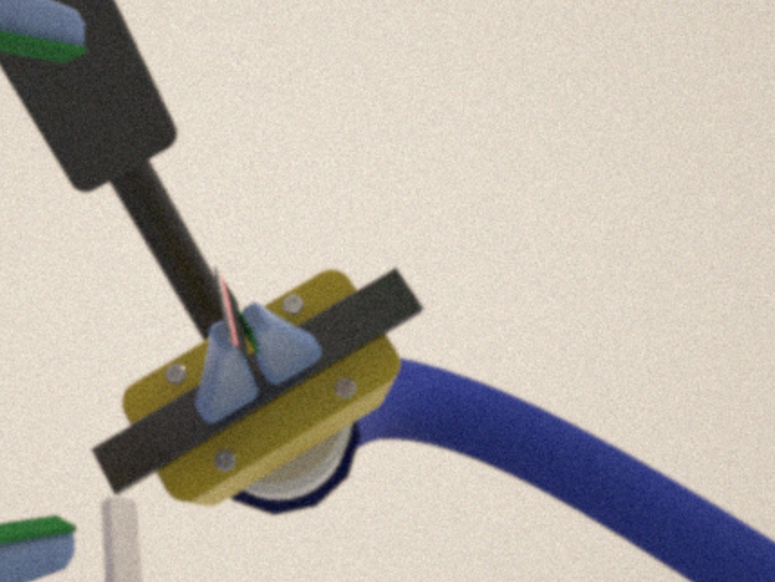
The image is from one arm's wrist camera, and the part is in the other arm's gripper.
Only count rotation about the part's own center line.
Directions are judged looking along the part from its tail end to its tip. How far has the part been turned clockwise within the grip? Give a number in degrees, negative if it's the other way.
-19

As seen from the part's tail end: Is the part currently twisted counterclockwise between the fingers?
yes
